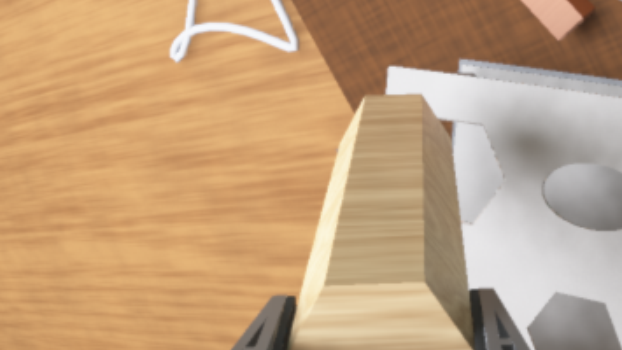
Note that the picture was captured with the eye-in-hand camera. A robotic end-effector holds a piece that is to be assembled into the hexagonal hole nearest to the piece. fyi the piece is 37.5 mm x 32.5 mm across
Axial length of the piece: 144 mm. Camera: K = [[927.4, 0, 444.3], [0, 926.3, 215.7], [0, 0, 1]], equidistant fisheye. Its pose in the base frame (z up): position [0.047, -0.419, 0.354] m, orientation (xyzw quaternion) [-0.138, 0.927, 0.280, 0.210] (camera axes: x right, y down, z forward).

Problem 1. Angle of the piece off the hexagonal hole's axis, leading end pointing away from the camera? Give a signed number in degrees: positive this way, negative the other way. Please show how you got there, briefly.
Leading end at (395, 141)
50 mm back along its center line: (391, 192)
If it were straight, that would be at (308, 155)
The difference has a component of 60.1 px towards the camera
At about 2.87 px/mm, that's 60.1 / 2.87 = 20.9 mm
Its back end leans asin(20.9 / 50) = 25° that way, so its leading end points away from the camera
Answer: 25
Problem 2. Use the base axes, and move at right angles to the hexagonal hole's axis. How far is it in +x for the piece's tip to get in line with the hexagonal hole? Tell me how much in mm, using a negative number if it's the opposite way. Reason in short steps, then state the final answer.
Move down in the image ≈ 14.3 mm, along [-0.52, 0.80, 0.31]
Move away from the camera ≈ 5.7 mm, along [0.85, 0.51, 0.11]
x: 14.3 × -0.52 + 5.7 × 0.85 = -2.6 mm
Answer: -2.6
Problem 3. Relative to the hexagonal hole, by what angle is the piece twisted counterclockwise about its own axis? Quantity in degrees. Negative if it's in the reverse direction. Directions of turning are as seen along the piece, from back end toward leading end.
5
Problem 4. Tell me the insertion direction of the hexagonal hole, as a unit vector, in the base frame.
[-0.07, 0.32, -0.95]
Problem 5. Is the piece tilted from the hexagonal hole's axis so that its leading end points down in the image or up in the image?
Up
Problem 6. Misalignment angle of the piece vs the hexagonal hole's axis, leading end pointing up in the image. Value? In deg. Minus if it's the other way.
18
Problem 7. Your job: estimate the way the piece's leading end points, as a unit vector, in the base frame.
[0.45, 0.24, -0.86]
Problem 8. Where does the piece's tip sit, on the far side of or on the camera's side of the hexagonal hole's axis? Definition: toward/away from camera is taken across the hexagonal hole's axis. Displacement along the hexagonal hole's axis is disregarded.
Camera's side
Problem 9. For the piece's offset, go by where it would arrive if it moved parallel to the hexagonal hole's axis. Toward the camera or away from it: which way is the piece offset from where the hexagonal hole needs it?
Toward
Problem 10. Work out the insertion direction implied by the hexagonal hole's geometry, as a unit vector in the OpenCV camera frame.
[0.46, -0.15, 0.87]
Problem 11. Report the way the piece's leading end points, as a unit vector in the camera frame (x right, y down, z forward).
[-0.03, -0.37, 0.93]
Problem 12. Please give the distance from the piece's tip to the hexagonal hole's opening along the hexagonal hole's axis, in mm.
46.2 mm
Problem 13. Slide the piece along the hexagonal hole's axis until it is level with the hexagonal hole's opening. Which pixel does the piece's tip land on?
(457, 131)
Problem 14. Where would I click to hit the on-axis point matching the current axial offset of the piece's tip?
(389, 185)
